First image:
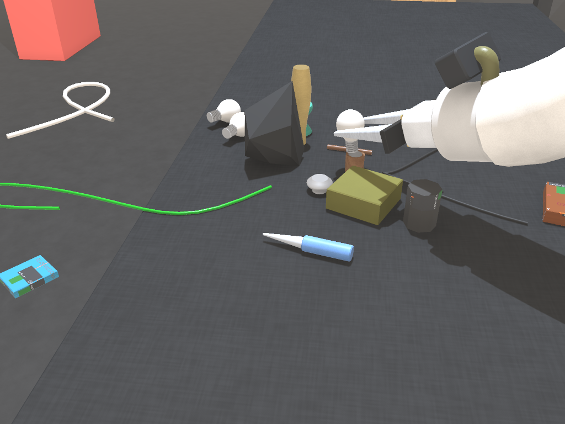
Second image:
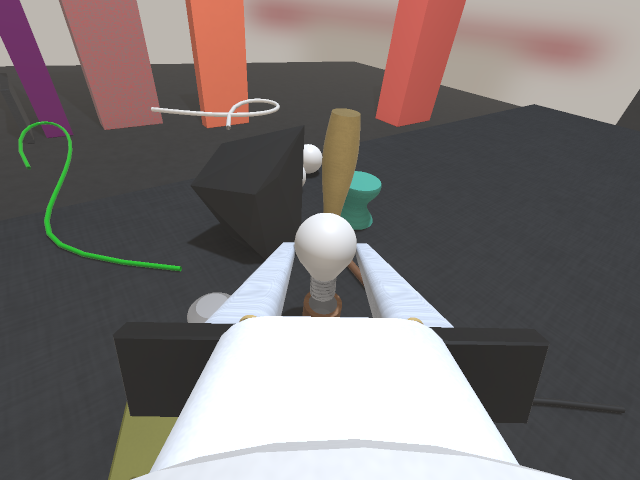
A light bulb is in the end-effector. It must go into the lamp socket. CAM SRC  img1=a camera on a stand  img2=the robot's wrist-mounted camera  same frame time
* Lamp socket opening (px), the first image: (355, 153)
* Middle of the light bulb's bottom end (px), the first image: (352, 150)
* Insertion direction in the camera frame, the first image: [0.00, 0.84, 0.55]
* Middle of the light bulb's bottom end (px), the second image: (322, 293)
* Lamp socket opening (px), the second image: (323, 302)
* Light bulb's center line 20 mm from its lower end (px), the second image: (324, 263)
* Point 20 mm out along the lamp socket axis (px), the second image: (327, 276)
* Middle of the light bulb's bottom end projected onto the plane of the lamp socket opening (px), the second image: (321, 296)
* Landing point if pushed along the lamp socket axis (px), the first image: (352, 152)

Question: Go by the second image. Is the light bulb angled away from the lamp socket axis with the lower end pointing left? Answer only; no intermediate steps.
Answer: No

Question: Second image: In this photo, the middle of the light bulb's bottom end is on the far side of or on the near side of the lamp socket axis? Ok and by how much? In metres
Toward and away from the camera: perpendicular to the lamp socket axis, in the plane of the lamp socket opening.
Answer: 0.004 m to the far side

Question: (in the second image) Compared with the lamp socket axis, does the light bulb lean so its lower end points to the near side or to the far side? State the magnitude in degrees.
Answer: 7 degrees to the near side

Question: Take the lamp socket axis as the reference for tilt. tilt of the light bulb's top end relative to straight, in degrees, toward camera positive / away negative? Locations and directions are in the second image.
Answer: -7°
